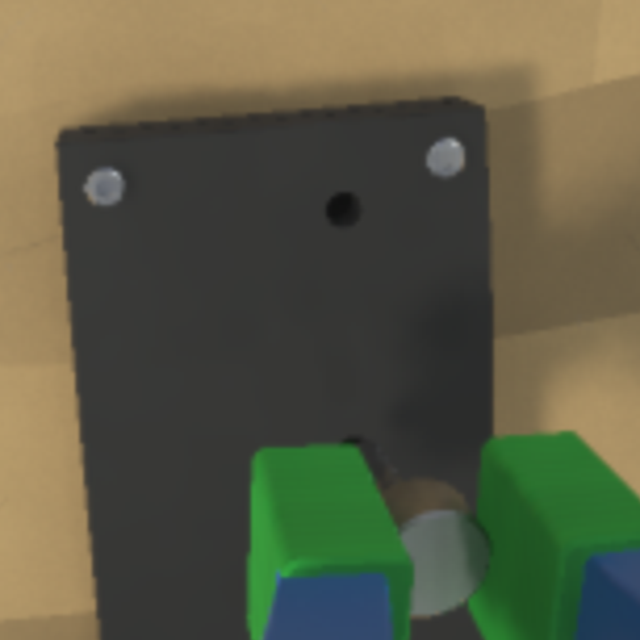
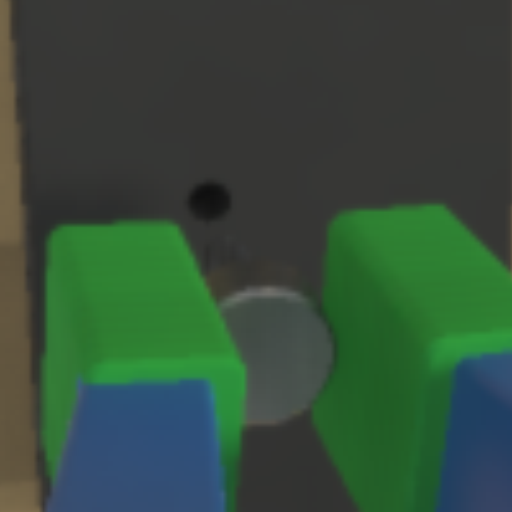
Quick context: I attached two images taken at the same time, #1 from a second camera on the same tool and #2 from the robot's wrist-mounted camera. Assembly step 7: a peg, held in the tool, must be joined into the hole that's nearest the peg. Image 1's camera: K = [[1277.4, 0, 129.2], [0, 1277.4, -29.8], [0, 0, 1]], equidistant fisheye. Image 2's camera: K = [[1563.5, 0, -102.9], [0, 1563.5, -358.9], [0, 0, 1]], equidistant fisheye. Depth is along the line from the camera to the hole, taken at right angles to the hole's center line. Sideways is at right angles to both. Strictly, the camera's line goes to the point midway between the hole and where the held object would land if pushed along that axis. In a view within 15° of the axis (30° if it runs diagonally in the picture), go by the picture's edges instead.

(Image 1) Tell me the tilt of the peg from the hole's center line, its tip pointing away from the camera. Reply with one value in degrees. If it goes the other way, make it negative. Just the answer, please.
-5
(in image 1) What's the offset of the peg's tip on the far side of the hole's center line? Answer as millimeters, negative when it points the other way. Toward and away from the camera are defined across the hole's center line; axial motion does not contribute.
-2.5
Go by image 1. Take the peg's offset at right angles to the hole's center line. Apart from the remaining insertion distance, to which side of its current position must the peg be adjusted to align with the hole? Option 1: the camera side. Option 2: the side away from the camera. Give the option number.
2
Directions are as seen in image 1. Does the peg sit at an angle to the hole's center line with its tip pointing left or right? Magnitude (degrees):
3° left
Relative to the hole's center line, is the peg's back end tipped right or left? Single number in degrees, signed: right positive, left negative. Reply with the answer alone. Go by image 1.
3
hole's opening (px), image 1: (354, 453)
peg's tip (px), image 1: (364, 454)
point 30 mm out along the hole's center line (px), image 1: (403, 558)
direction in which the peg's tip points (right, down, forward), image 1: [-0.09, -0.06, 0.99]
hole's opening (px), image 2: (209, 202)
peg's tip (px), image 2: (223, 253)
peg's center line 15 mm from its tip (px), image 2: (243, 307)
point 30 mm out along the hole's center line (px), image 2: (277, 325)
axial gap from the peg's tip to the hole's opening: 7.3 mm
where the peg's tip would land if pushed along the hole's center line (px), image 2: (209, 226)
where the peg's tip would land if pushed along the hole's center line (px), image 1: (354, 433)
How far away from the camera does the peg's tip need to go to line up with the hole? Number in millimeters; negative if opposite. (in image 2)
-2.4
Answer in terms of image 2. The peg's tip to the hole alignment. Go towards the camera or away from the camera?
towards
